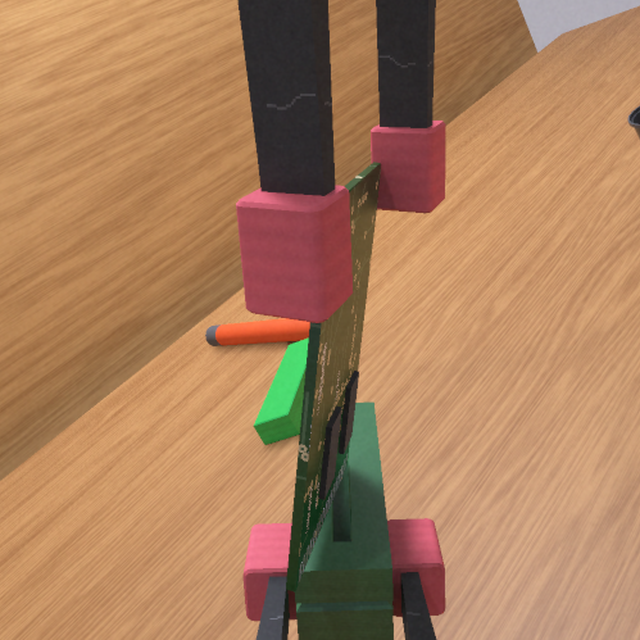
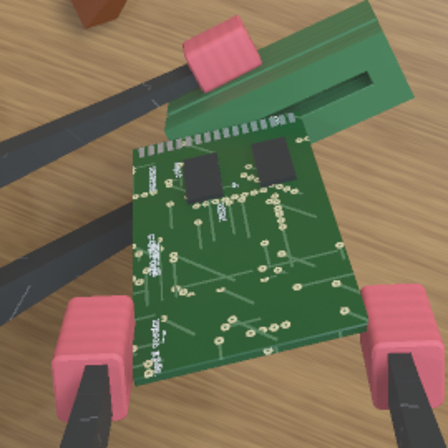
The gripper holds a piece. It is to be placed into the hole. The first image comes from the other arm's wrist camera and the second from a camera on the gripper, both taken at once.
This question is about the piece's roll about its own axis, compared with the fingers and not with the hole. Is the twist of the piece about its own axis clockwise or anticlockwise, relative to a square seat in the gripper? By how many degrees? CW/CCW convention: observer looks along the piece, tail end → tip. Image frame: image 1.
9° anticlockwise

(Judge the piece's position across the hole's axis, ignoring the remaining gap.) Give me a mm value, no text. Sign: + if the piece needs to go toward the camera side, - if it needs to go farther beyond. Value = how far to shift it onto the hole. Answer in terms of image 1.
-15.1

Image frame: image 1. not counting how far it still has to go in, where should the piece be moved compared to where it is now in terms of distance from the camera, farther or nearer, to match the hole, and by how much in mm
farther, 15.1 mm

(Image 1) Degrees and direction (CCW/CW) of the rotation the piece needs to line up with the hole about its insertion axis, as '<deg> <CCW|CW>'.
14 CCW

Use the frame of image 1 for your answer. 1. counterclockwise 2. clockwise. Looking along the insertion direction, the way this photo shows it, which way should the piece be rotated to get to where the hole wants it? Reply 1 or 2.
1

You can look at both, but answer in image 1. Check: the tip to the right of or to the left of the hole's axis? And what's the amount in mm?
4.2 mm left

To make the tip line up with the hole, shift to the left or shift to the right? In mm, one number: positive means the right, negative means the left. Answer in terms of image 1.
+4.2

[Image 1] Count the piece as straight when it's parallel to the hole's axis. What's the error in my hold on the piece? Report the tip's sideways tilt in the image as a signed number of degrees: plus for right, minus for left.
-8°

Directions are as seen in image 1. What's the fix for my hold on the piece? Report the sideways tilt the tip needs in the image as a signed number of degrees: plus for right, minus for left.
8°

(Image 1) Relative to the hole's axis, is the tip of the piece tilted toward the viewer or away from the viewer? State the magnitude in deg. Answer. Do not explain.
2° toward

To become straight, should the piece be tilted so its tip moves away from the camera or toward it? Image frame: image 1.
It should be tilted so its tip moves away from the camera.
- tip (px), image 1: x=320, y=519
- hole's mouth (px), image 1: x=340, y=472
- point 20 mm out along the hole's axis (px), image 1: x=336, y=385
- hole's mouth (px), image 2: x=288, y=114
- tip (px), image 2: x=216, y=132
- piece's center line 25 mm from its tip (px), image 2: x=228, y=204
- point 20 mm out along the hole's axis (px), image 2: x=295, y=159
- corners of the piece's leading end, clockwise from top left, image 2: x=132, y=148, x=299, y=110, x=300, y=116, x=134, y=155
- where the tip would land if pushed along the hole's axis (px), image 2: x=216, y=129
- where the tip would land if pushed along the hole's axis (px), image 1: x=320, y=526

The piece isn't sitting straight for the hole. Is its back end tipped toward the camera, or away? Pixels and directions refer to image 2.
Away

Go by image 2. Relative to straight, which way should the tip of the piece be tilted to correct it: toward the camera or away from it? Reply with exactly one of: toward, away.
away
